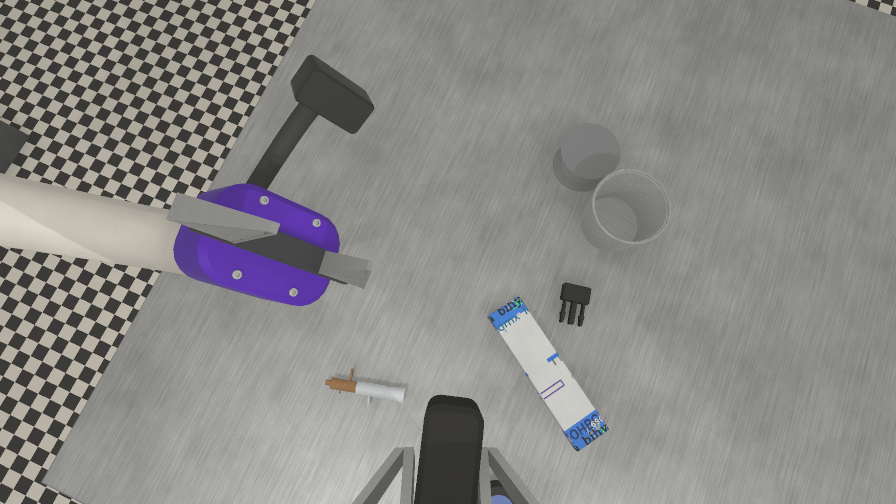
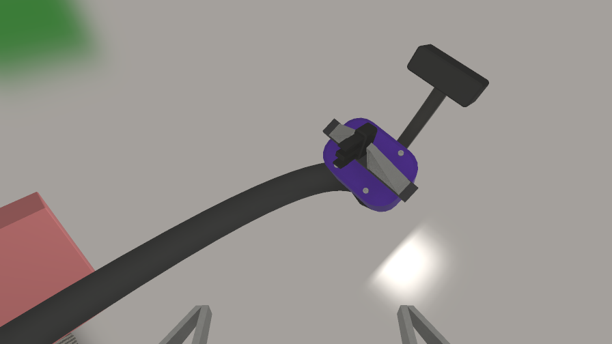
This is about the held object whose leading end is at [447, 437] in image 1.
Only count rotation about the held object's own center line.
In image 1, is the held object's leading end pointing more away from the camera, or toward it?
Away
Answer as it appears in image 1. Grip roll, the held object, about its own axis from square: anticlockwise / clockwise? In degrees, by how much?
Clockwise, 7 degrees
